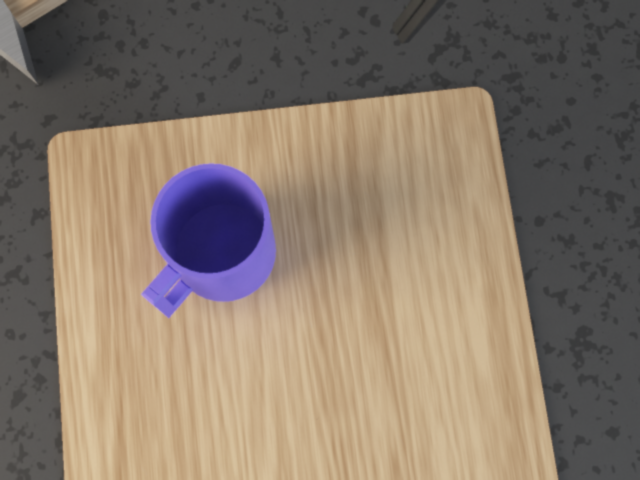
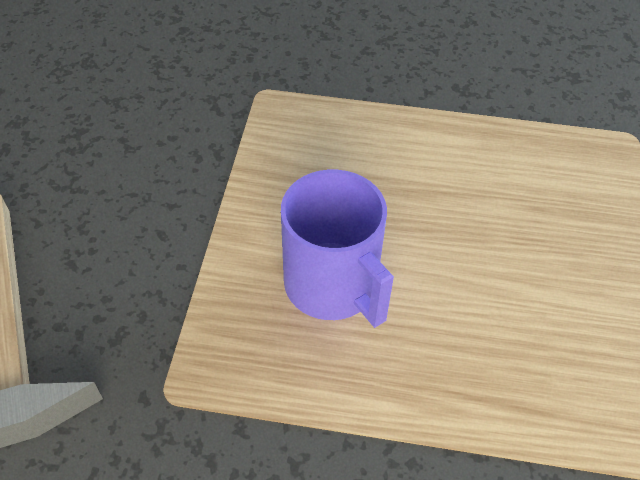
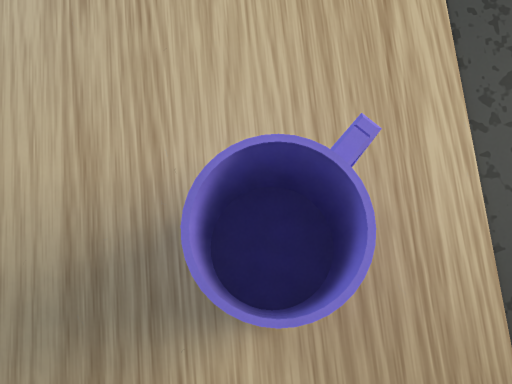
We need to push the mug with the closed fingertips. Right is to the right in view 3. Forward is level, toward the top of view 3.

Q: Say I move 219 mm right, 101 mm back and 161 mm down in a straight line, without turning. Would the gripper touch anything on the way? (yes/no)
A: no
